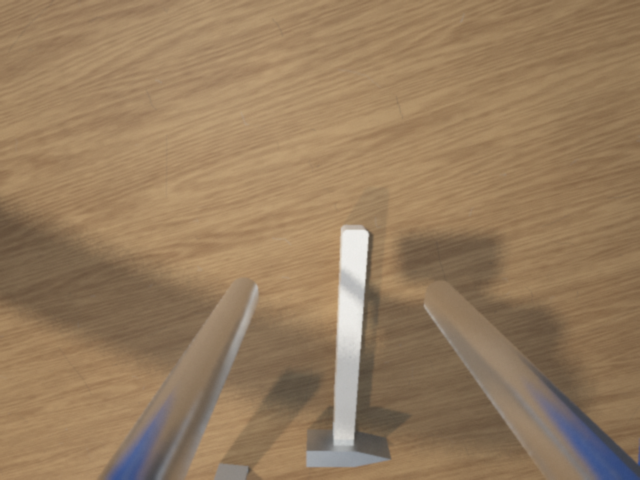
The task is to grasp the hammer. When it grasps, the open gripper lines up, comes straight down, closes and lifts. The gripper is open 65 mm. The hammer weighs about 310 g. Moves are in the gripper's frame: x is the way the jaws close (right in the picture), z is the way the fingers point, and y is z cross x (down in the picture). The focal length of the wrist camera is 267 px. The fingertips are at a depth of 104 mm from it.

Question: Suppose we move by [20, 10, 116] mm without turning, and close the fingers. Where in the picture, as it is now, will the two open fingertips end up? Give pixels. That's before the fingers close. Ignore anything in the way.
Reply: [313, 237] and [392, 238]

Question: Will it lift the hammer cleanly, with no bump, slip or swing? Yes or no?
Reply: No

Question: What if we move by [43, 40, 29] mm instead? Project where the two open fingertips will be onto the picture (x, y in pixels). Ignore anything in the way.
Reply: [353, 336] and [472, 337]

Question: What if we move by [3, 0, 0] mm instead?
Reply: [266, 294] and [432, 297]

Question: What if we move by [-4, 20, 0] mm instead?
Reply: [251, 339] and [408, 341]

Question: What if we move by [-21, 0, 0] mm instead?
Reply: [205, 293] and [372, 296]
